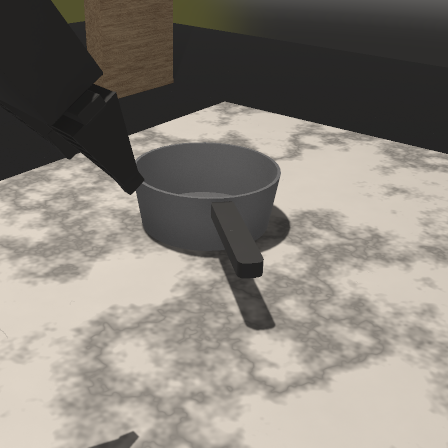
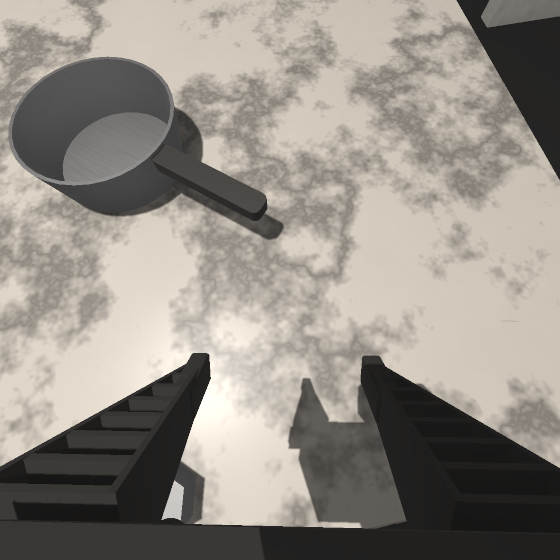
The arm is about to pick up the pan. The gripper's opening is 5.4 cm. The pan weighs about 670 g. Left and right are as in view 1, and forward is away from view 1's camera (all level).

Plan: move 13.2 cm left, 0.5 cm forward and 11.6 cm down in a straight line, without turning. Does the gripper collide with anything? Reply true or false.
false
